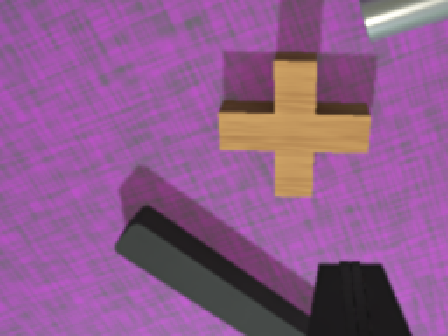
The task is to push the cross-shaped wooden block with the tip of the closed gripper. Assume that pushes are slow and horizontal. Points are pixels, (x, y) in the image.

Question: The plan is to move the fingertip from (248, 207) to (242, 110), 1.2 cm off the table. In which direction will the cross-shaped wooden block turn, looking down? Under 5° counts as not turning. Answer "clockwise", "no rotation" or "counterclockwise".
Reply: clockwise
